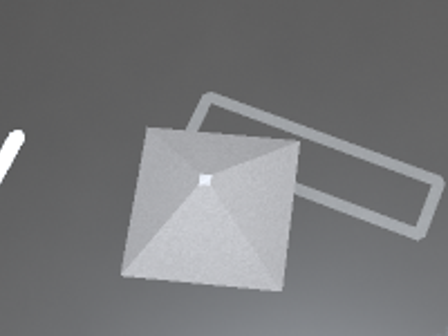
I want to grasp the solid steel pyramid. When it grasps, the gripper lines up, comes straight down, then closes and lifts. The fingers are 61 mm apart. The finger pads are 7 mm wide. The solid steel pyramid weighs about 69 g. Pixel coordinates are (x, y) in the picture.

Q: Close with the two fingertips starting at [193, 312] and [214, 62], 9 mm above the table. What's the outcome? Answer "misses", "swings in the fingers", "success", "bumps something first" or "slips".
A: slips
